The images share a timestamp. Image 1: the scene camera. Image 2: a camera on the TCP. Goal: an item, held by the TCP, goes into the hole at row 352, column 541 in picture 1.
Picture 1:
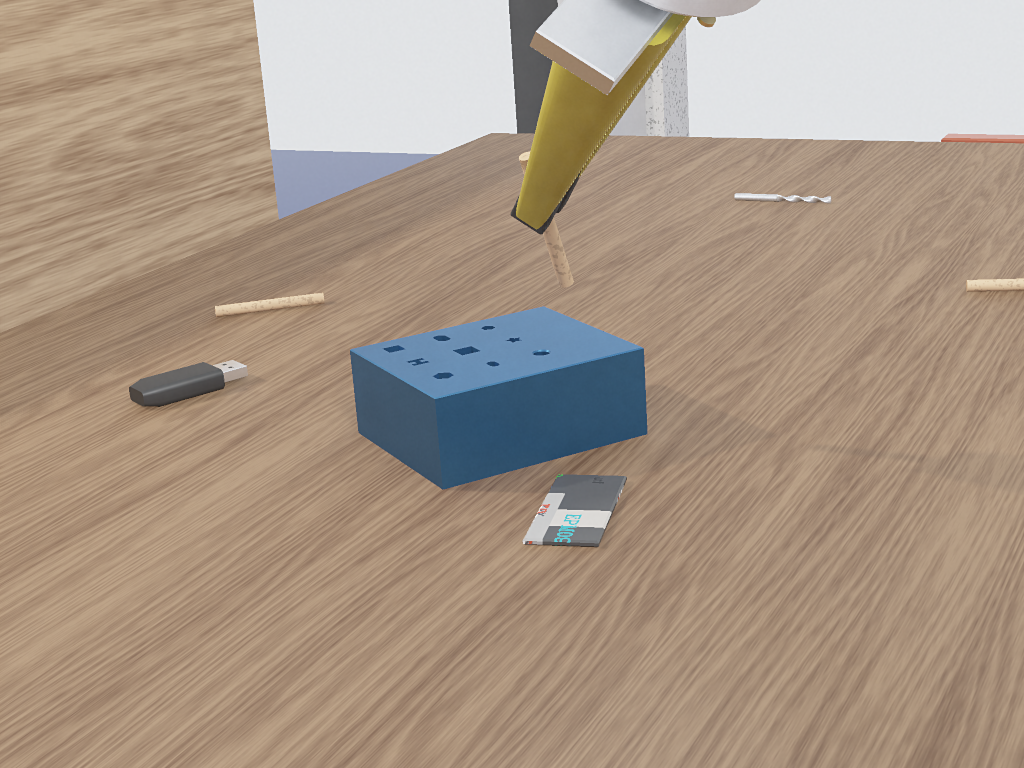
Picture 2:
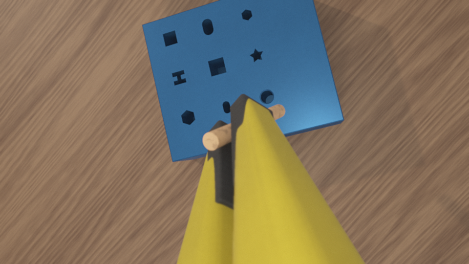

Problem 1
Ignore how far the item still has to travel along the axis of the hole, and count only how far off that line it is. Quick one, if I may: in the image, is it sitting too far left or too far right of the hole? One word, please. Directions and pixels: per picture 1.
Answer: right
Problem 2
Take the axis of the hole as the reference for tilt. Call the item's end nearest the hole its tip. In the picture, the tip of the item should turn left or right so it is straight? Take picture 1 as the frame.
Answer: left
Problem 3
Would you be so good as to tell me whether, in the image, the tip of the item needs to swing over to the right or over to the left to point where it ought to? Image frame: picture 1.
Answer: It needs to swing 12° over to the left.
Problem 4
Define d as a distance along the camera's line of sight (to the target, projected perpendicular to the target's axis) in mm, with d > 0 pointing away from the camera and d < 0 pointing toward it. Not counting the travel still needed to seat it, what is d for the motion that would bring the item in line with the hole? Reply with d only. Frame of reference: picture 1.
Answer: 6.1
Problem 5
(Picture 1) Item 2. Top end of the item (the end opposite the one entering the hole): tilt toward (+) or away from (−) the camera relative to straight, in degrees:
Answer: 18°
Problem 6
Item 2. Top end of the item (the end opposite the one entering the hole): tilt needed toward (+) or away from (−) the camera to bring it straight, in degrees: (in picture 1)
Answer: -18°
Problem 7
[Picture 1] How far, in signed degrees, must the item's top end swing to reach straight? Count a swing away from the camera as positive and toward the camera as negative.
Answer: +18°
